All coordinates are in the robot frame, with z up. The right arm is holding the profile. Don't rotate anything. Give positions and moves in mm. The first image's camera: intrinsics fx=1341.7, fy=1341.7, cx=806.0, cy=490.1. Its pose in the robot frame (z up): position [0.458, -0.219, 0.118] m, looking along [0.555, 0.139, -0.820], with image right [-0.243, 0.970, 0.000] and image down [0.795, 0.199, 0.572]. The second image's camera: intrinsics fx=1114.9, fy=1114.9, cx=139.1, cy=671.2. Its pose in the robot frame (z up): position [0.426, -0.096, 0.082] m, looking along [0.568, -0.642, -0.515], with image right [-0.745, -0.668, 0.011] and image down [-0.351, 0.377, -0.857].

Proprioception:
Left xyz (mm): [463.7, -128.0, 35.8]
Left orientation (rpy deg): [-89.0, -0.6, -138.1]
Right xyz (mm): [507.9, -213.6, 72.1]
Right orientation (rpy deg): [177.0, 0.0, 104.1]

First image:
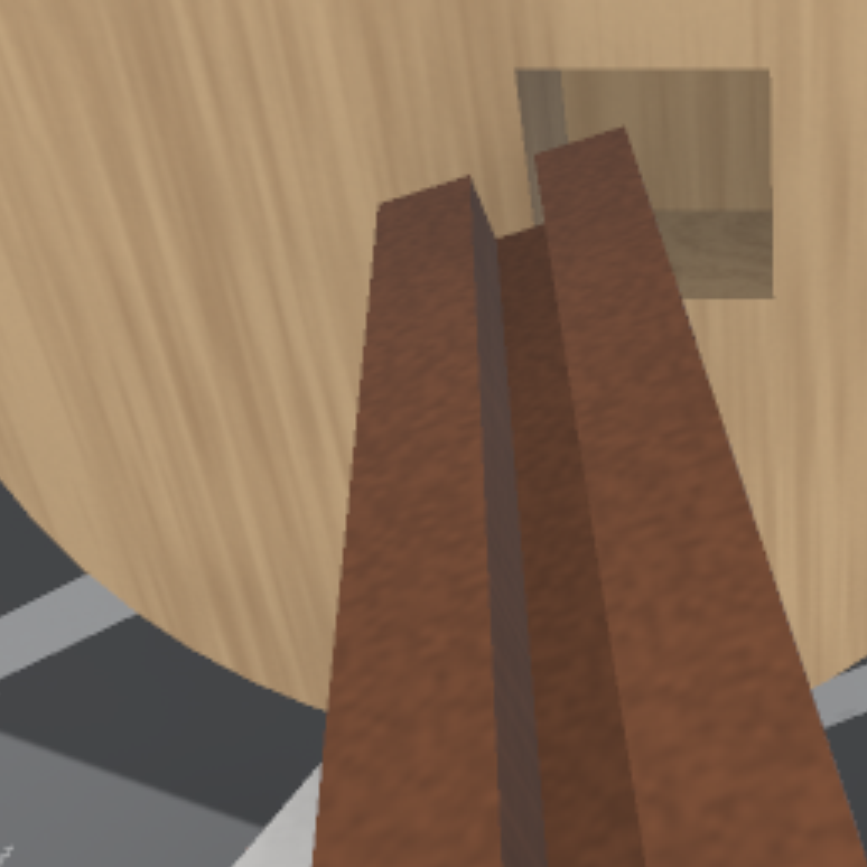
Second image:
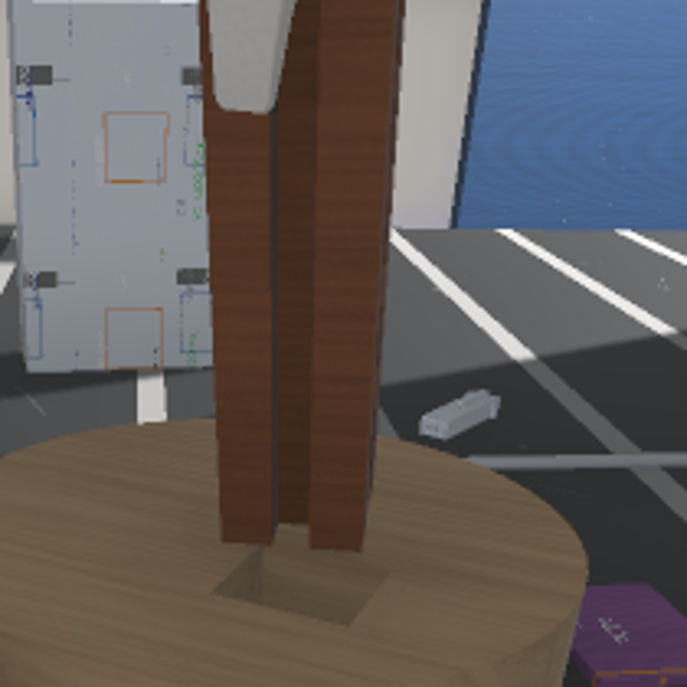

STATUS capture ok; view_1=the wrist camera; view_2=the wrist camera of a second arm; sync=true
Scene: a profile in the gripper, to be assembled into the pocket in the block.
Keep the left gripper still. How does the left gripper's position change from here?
[0.0, 0.0, 0.0]
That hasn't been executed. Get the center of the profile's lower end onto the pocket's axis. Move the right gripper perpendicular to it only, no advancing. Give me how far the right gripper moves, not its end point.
[-6.2, 6.9, 0.0]
